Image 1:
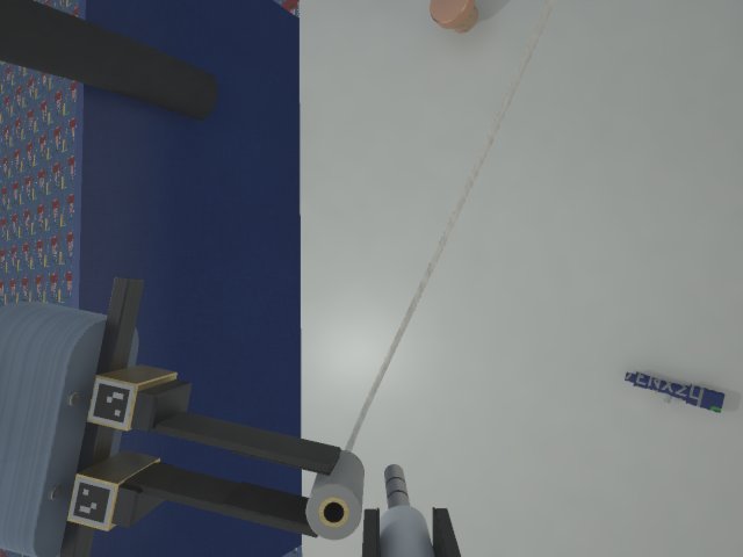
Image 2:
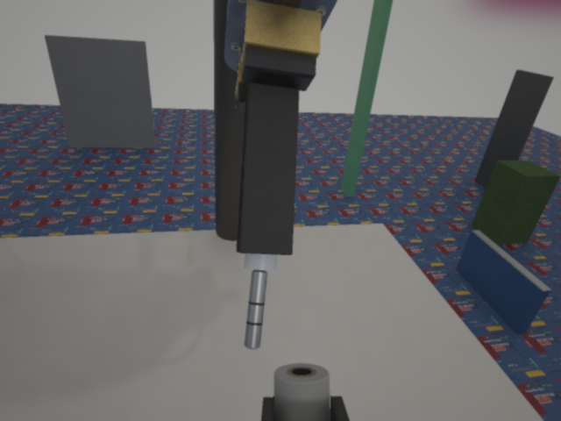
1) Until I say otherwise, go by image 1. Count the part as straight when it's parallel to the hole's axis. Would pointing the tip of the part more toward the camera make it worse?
Yes
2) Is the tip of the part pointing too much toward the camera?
Yes
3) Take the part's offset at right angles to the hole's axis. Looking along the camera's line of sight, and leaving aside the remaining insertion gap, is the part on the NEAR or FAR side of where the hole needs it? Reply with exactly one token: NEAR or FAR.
NEAR
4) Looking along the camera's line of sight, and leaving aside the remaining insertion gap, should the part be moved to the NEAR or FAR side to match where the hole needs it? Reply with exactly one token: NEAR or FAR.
FAR
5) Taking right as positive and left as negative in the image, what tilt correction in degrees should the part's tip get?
3°
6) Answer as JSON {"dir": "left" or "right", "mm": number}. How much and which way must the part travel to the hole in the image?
{"dir": "left", "mm": 19}
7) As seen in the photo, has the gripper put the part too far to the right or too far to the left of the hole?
It has put it too far to the right.
